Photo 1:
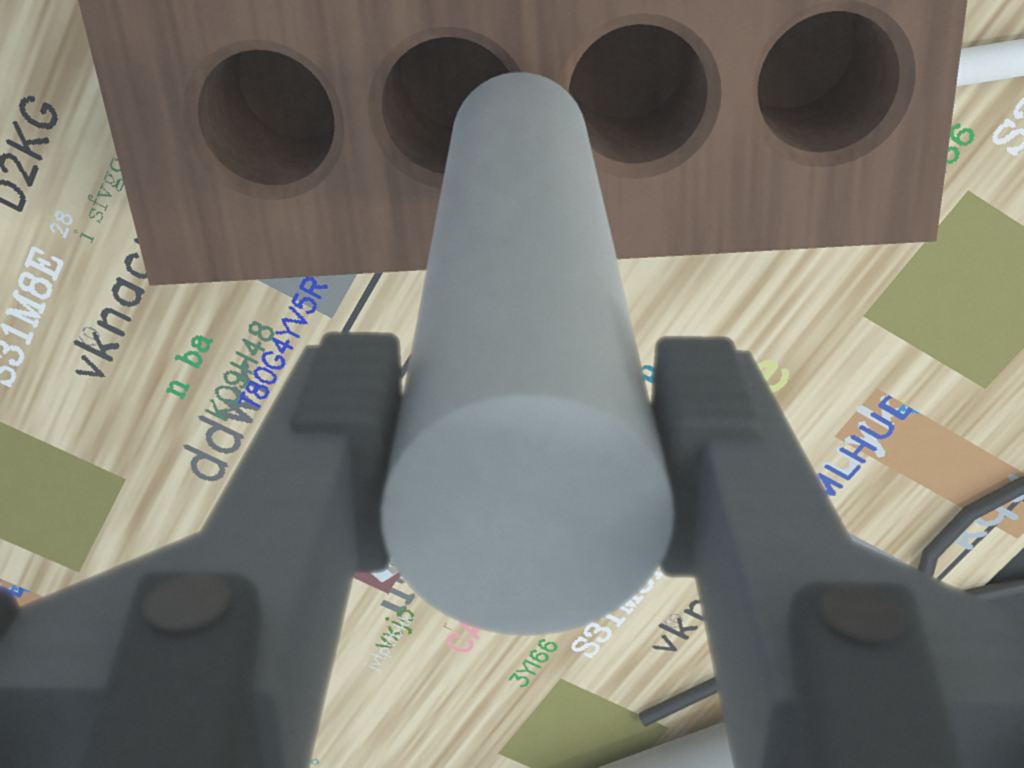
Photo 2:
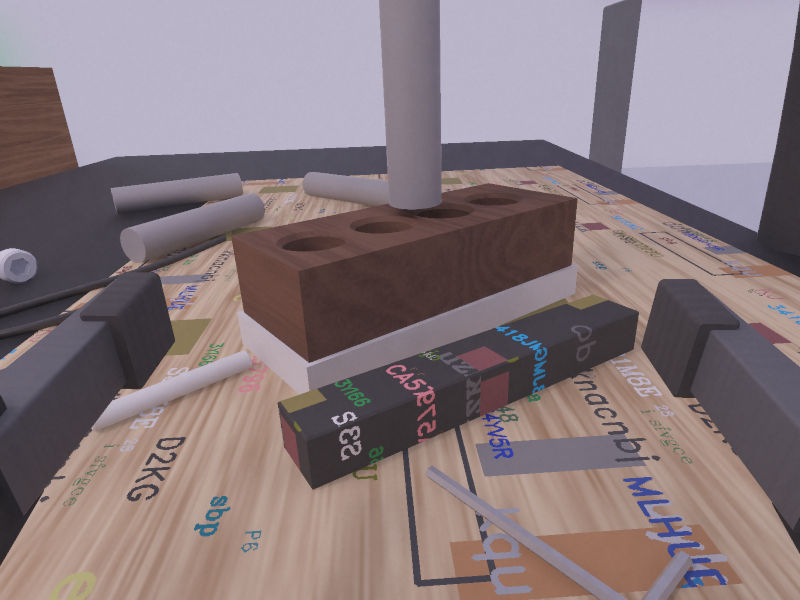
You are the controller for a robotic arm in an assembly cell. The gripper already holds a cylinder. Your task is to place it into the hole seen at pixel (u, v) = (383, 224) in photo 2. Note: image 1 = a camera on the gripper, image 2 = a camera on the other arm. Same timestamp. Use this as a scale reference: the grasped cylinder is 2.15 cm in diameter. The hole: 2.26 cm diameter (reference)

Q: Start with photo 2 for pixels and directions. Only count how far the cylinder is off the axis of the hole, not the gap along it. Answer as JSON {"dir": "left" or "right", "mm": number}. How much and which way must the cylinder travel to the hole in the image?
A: {"dir": "left", "mm": 13}

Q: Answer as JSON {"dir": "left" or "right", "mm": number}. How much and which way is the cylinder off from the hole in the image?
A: {"dir": "right", "mm": 13}

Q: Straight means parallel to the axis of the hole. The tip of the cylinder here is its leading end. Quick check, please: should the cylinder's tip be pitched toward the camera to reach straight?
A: Yes

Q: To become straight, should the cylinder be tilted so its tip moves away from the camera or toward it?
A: It should be tilted so its tip moves toward the camera.

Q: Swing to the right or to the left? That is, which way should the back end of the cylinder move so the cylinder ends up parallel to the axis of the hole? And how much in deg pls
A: Right, 0.2°

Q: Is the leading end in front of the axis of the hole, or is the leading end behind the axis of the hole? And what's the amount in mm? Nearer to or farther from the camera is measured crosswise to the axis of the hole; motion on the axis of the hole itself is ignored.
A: Behind, 15 mm

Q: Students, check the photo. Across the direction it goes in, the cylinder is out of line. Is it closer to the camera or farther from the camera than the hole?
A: Farther
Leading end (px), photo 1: [519, 140]
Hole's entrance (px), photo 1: [638, 99]
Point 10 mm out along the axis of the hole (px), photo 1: [644, 115]
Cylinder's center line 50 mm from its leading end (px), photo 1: [521, 253]
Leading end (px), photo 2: [415, 202]
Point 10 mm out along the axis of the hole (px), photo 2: [382, 198]
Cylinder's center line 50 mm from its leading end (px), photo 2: [411, 69]
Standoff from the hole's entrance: 5 mm
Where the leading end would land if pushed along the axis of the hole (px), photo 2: [415, 213]
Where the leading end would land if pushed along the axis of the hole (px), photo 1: [519, 132]

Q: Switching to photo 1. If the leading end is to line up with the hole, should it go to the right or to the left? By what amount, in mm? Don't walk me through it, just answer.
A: Right, 20 mm

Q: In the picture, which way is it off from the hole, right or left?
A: left

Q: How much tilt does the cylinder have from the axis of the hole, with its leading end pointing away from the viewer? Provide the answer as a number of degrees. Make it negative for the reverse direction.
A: 1.0
